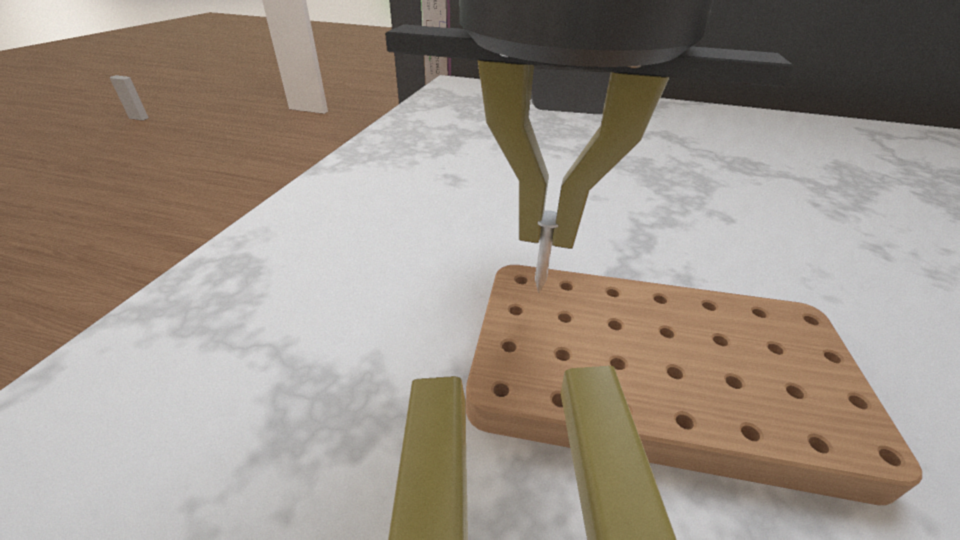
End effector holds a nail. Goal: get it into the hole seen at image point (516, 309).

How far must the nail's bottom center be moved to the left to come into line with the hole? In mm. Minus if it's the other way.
9.4
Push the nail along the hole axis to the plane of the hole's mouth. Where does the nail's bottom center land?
(536, 312)
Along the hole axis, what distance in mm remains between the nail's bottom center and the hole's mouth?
12.5 mm
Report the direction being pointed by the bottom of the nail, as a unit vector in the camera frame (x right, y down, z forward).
[-0.03, 0.78, 0.62]
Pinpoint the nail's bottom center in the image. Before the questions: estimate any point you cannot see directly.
(538, 292)
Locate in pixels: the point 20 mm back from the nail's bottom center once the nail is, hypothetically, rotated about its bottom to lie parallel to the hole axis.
(544, 256)
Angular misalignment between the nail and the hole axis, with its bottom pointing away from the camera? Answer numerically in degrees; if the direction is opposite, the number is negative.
0
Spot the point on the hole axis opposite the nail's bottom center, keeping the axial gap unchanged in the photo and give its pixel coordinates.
(518, 289)
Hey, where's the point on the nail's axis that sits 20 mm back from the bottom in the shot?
(544, 256)
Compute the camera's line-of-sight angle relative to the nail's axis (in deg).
49 degrees
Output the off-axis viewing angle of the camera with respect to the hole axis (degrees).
47 degrees
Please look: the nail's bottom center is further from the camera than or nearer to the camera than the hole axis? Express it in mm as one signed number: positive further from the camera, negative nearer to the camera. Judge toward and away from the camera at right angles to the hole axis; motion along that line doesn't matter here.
-0.5
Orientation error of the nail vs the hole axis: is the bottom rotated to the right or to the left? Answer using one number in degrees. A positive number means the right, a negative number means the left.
0
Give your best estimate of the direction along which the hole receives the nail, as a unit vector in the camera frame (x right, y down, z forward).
[-0.03, 0.78, 0.62]
